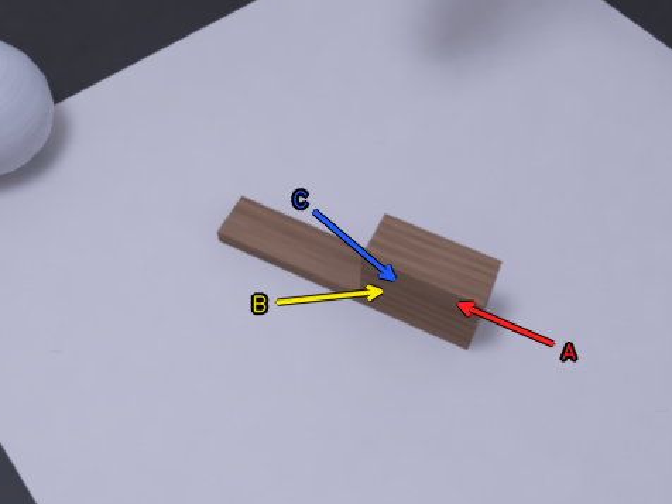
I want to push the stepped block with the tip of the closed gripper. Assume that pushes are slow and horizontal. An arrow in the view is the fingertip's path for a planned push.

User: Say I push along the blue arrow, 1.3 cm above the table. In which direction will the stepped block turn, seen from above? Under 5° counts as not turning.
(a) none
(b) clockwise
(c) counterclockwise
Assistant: a
